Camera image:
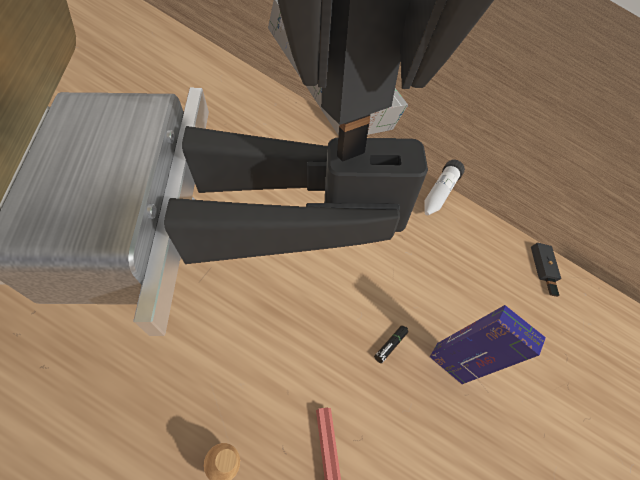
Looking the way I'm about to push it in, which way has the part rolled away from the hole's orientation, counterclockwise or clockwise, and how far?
Counterclockwise, 31°.
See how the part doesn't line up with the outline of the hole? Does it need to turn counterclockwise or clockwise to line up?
clockwise
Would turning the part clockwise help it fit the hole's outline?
Yes.
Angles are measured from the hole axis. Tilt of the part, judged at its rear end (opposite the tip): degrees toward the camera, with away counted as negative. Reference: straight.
-8°
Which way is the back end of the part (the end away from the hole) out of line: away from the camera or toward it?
Away from the camera
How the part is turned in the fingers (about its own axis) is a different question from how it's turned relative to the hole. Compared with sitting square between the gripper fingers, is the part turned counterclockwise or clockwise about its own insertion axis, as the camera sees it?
Counterclockwise
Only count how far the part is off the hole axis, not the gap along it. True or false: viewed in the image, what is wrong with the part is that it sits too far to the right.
False
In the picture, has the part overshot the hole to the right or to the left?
It has overshot to the left.
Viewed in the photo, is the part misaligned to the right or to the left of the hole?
Left
